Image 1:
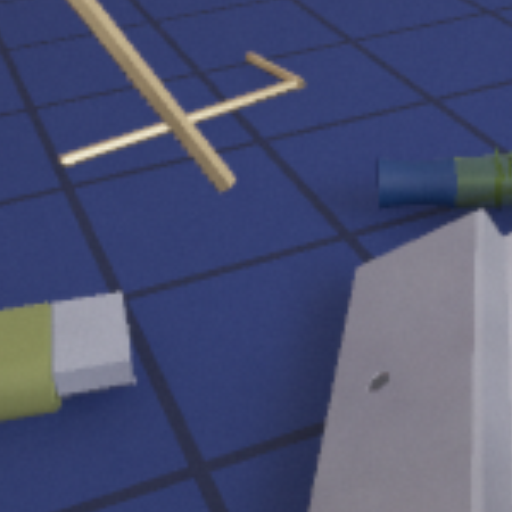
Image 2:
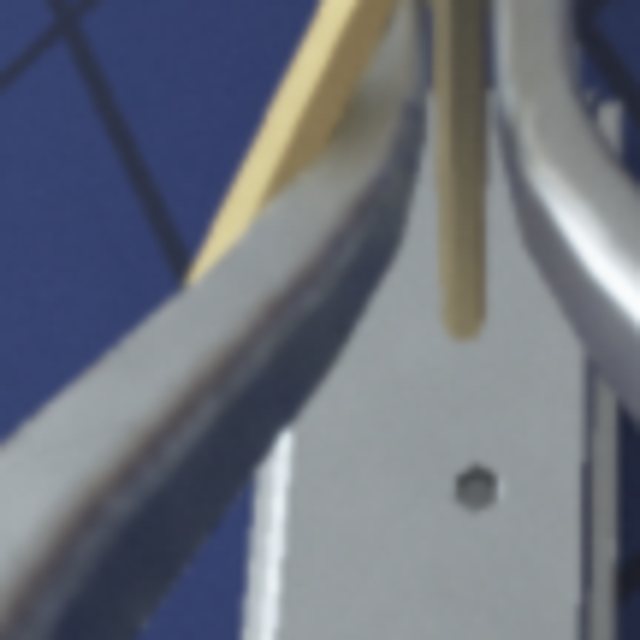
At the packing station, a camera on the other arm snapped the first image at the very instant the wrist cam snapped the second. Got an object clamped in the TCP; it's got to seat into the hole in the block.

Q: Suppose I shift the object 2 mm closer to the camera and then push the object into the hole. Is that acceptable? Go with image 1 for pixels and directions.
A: No. That move goes the wrong way. Roll the object 19.7° counterclockwise, as seen from its back end. Move the object 2 mm farther from the camera. Then guide it straight in.
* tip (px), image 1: (227, 186)
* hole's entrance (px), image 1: (378, 381)
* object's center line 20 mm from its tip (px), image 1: (142, 77)
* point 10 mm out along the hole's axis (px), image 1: (344, 337)
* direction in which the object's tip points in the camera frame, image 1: [0.58, 0.75, 0.33]
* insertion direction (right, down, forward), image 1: [0.58, 0.75, 0.33]
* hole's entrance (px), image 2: (477, 487)
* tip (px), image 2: (463, 323)
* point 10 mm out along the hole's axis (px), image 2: (478, 458)
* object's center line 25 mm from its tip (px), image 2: (462, 203)
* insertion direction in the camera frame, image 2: [-0.02, 0.49, 0.87]
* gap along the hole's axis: 42 mm
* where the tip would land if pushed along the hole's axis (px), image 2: (464, 471)
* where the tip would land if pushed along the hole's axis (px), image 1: (384, 384)
